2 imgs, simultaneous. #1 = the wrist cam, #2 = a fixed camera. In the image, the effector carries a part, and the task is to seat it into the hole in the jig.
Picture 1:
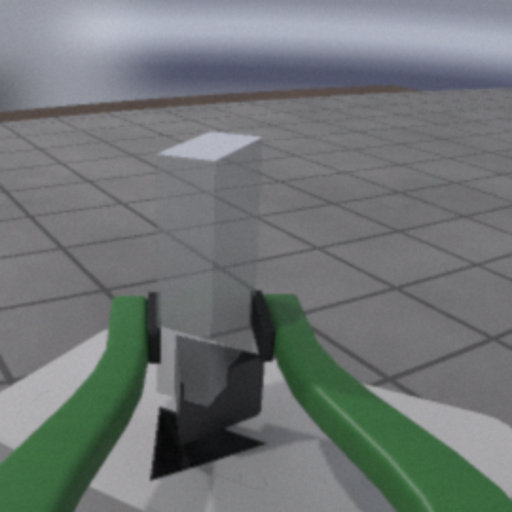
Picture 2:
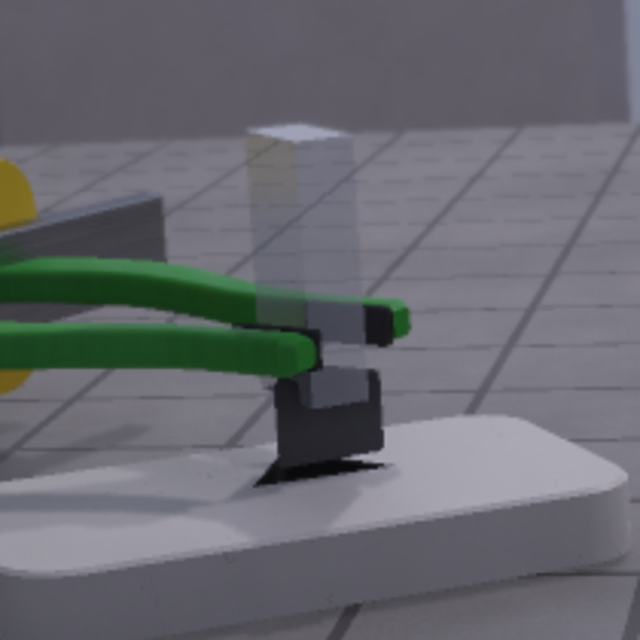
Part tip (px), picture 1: (205, 417)
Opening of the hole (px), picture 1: (192, 442)
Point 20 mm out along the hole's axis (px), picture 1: (195, 336)
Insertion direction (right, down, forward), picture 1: [0.01, 0.95, 0.30]
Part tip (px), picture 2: (318, 453)
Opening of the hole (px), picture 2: (310, 467)
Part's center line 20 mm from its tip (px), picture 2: (309, 315)
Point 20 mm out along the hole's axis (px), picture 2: (302, 330)
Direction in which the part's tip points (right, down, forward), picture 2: [0.06, 0.99, 0.10]
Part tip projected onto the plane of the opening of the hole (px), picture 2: (319, 472)
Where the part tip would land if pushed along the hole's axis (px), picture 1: (204, 431)
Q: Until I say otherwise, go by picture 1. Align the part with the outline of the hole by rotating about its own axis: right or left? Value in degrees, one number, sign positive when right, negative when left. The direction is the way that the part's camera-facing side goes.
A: -6
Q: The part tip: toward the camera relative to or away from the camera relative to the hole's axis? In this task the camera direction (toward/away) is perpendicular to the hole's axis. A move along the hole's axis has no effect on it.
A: Away
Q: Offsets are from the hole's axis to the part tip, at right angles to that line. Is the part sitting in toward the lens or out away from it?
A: out
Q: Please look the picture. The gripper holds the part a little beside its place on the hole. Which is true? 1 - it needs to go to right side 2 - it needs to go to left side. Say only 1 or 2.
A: 2
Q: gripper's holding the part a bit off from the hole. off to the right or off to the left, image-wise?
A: to the right
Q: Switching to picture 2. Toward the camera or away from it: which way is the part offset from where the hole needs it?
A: Toward
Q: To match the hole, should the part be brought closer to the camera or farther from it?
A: Farther
